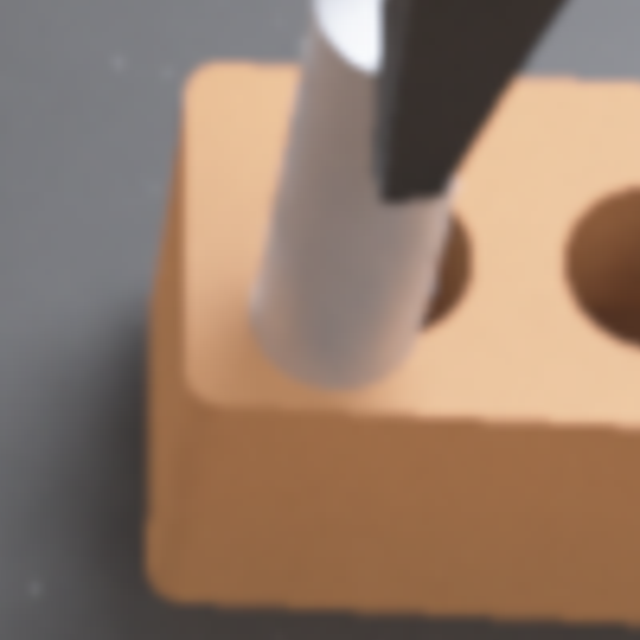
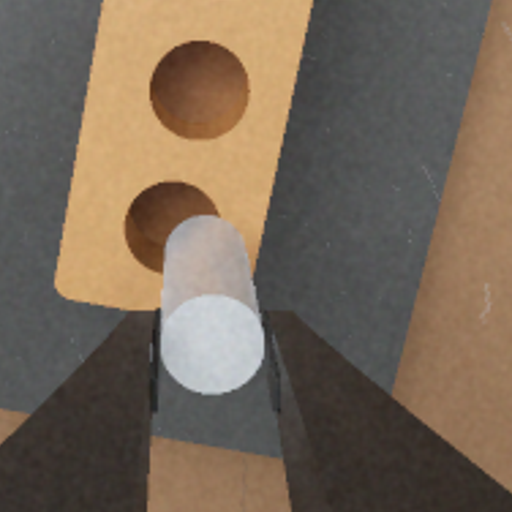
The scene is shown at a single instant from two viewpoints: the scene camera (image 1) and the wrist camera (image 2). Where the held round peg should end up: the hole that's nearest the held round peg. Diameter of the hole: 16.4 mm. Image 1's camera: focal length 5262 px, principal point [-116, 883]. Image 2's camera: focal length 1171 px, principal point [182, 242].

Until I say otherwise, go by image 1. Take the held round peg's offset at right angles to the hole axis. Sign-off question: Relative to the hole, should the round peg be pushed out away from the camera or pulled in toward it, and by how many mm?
Out away from the camera, 6.9 mm
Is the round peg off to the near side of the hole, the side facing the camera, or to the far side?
near
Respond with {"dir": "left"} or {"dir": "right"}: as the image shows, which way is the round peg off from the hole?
{"dir": "left"}
